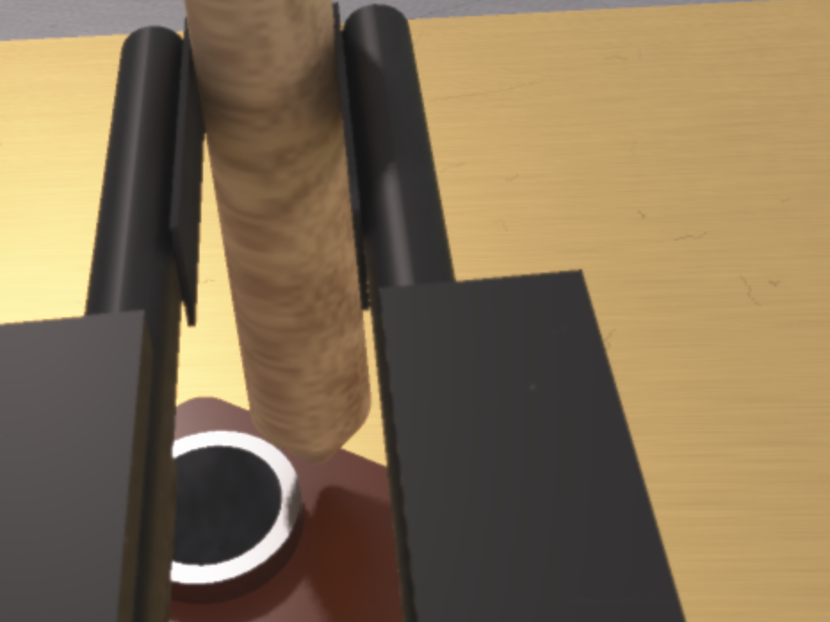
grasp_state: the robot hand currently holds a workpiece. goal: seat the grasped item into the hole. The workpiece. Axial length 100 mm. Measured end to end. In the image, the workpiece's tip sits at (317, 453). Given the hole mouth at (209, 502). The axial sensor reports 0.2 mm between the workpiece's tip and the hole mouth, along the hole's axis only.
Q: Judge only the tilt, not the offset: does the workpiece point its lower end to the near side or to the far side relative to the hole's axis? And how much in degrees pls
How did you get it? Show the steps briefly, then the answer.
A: Lower end at (317, 453)
50 mm back along its center line: (284, 203)
If it were straight, that would be at (281, 198)
The difference has a component of 5.1 px to the near side
At about 4.54 px/mm, that's 5.1 / 4.54 = 1.1 mm
Its tail end leans asin(1.1 / 50) = 1° that way, so its lower end points to the far side
=> Far side, 1 degree
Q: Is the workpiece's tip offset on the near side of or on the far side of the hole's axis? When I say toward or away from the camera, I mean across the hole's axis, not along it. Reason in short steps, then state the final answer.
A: Lower end at (317, 453), hole at (209, 502)
Gap along the axis ≈ 0.2 mm
Pushed straight in, it lands at (317, 454)
Its miss has a component of 26.9 px to the far side
Scale that way ≈ 5.18 px/mm
Offset = 26.9 / 5.18 = 5.2 mm
=> Far side
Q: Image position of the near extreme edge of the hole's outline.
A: (216, 564)
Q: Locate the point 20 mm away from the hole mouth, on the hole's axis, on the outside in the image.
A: (190, 407)
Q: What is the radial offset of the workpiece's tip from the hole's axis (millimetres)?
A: 18.3 mm
